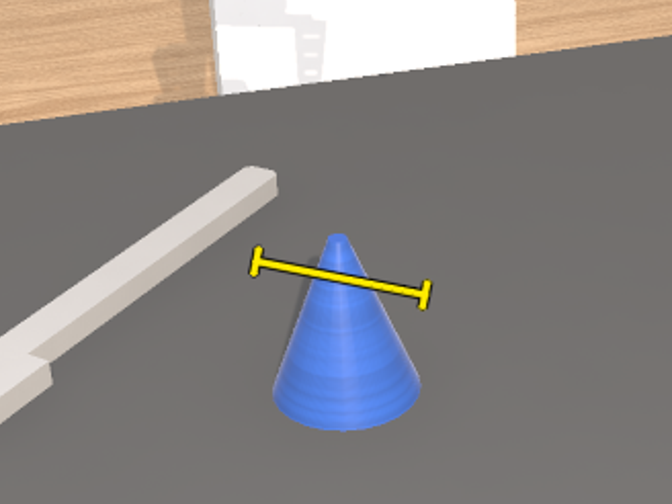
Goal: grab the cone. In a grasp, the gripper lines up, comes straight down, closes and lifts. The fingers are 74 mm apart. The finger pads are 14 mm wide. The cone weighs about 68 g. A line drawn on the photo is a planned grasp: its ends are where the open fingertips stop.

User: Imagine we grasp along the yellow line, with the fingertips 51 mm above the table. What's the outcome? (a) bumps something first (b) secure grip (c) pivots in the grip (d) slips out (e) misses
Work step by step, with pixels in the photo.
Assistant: Open fingertips: (256, 261) and (424, 294)
Way in: clear.
The fingers overlap it by 18 mm from their tips.
Width at the pads: 20 mm
Once gripped, the pads press on it about 20° from head-on.
Weight: about 68 g
Center of mass: (343, 346), 0 mm horizontally from the middle of where it's gripped
The pads can hold that.
Answer: b
